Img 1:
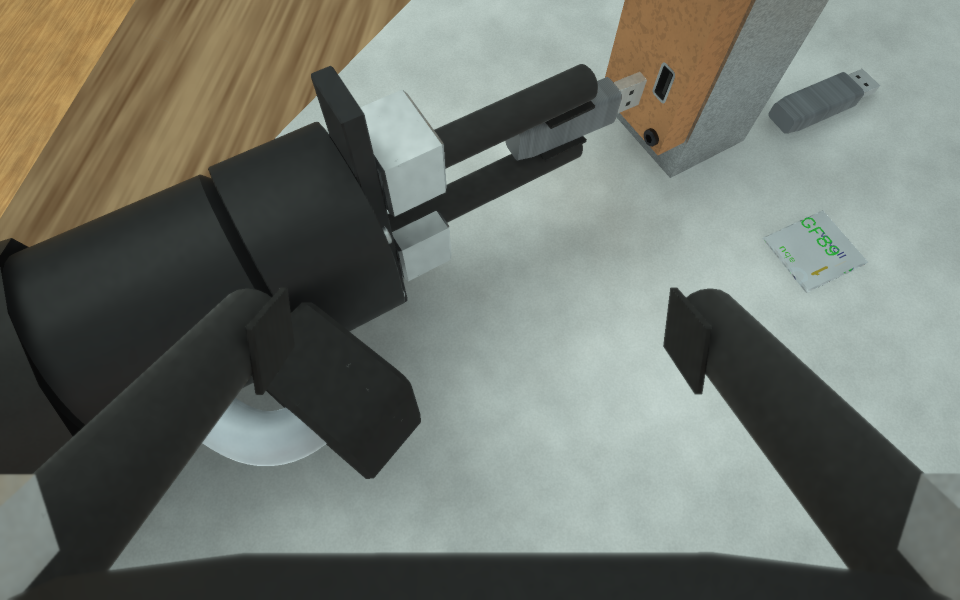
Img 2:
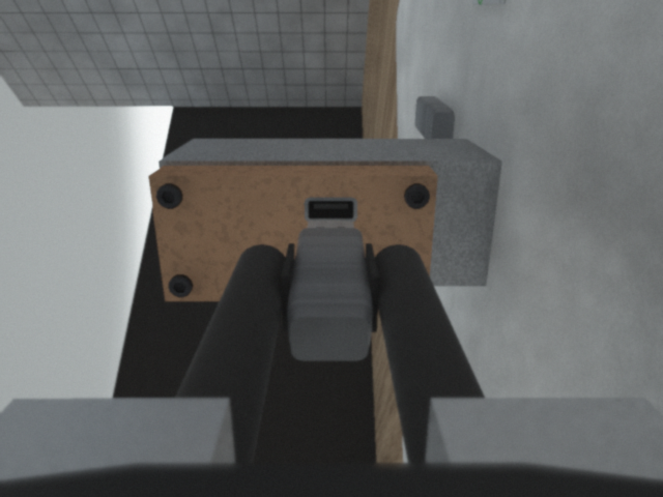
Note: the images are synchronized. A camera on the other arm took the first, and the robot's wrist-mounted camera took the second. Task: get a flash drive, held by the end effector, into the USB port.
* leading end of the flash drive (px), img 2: (330, 228)
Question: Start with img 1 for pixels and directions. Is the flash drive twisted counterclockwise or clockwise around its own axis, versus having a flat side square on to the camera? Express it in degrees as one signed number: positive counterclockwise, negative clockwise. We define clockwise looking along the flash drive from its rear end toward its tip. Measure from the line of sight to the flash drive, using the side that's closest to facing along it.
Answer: 36
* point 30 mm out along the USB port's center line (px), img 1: (594, 115)
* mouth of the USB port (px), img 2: (330, 210)
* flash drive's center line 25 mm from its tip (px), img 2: (330, 270)
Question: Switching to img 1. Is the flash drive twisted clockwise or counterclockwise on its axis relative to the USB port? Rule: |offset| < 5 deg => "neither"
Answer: neither
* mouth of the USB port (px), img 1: (663, 83)
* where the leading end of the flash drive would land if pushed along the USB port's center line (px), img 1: (659, 79)
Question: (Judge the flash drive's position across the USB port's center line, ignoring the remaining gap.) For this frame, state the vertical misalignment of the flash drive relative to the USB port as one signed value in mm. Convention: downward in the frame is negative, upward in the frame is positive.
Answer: +2 mm
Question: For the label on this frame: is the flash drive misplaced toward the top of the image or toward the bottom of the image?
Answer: Top
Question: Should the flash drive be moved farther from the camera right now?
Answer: No
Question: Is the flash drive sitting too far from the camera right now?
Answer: Yes
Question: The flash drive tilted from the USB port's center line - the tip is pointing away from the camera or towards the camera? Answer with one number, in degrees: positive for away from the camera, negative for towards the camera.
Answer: -1
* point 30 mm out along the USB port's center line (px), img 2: (330, 249)
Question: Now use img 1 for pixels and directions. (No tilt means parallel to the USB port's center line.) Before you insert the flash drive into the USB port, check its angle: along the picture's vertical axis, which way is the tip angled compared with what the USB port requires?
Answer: Down
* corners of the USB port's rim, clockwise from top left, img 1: (664, 64), (673, 74), (663, 101), (654, 91)
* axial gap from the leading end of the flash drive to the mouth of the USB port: 9 mm
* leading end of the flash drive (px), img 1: (639, 88)
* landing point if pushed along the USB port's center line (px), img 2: (330, 217)
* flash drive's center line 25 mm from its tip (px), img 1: (579, 113)
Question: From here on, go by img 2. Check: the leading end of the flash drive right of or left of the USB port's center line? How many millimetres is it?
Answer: 0 mm
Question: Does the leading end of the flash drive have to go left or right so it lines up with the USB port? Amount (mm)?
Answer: 0 mm
